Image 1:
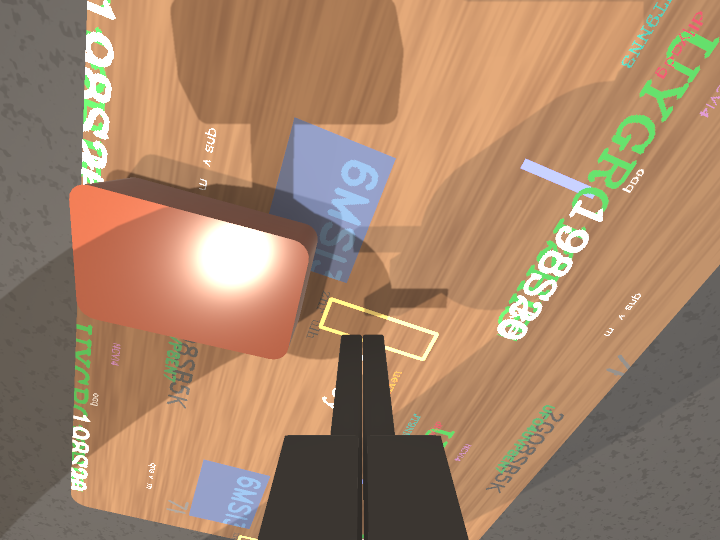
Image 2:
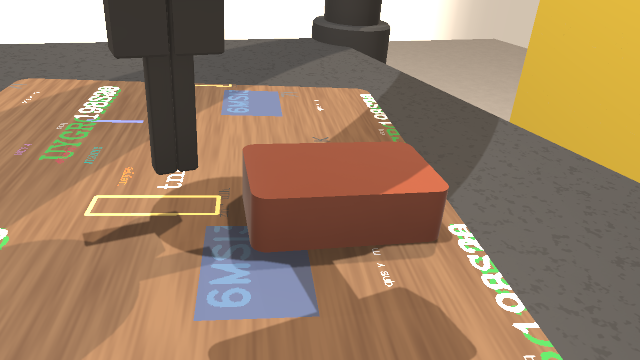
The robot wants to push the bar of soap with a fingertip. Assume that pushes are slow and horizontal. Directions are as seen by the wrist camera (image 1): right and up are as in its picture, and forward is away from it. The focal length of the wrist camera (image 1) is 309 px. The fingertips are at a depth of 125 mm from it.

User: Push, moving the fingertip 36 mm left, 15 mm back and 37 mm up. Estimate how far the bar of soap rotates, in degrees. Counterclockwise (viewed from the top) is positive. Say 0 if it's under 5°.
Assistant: 22

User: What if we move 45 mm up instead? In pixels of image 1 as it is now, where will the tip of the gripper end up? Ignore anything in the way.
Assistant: [362, 231]

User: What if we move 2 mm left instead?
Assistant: [356, 342]

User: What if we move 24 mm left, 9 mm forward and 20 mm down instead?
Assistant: [306, 384]

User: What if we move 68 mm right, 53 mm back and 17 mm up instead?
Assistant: [656, 324]

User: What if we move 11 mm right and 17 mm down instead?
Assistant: [390, 385]
